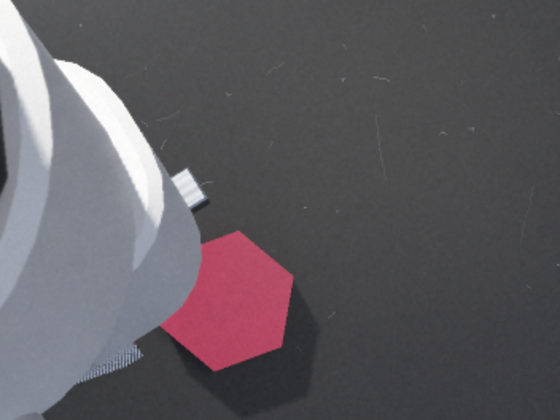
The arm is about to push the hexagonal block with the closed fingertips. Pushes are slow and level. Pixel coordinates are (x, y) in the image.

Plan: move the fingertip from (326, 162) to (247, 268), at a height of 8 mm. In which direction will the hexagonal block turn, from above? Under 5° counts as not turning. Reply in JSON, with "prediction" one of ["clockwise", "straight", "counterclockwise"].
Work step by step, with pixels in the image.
In the image, it goes mostly down.
The center of mass is at (226, 299).
The push's line passes through the center of mass.
Pushing down, through the center of mass, slides it with almost no turn.
Answer: {"prediction": "straight"}
